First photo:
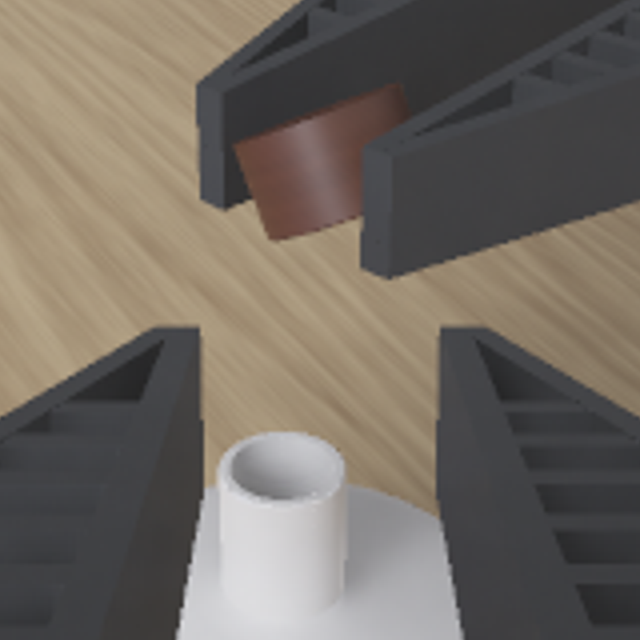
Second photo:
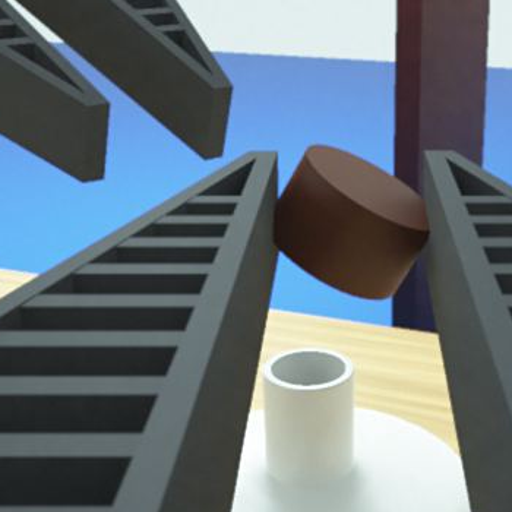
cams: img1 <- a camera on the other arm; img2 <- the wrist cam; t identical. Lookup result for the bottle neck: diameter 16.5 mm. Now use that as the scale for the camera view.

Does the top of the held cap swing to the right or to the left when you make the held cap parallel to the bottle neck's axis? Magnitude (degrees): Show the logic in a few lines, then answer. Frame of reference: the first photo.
Bottom at (350, 211)
10 mm back along its center line: (324, 135)
If it were straight, that would be at (352, 138)
The difference has a component of 27.8 px to the left
At about 8.08 px/mm, that's 27.8 / 8.08 = 3.4 mm
Its top leans asin(3.4 / 10) = 20° that way, so its bottom points to the right
=> 20° right
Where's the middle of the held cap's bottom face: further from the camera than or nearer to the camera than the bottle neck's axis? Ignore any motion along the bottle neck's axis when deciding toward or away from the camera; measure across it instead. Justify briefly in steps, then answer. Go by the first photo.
The first photo: bottom at (350, 211), bottle neck at (282, 467)
The second photo: bottom at (330, 256), bottle neck at (308, 367)
Let g be the gap along the axis, d the offset away from the first photo's camera, and s the offset to the right in the first photo
s ≈ 8.4 mm
In the first photo it looks 32.3 mm out along the axis: 0.8 g + 0.6 d - 0.02 s = 32.3
In the second photo it looks 16.5 mm out along the axis: 0.89 g - 0.36 d - 0.28 s = 16.5
Solving: g = 28.0 mm, d = 16.8 mm
=> further
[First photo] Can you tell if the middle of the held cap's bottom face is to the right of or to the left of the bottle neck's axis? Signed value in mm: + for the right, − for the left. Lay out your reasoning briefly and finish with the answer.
Bottom at (350, 211), bottle neck at (282, 467)
Gap along the axis ≈ 28.0 mm
Pushed straight on, it lands at (347, 394)
Its miss has a component of 63.9 px to the right
Scale that way ≈ 7.56 px/mm
Offset = 63.9 / 7.56 = 8.5 mm
=> 8.5
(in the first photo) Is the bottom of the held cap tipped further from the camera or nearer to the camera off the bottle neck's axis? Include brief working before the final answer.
If it were straight, the held cap would be seen about 63° from end-on
It's seen about 84° from end-on
Its top leans 84 - 63 = 21° further from the camera, so its bottom points nearer to the camera
=> nearer
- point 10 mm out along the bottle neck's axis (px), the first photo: (282, 403)
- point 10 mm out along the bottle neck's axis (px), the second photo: (307, 316)
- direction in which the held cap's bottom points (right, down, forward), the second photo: [-0.49, 0.81, 0.31]
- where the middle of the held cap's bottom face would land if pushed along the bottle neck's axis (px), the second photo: (331, 420)
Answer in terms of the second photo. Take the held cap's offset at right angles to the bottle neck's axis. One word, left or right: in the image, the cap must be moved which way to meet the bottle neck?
left
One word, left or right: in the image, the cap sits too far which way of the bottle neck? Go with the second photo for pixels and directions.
right
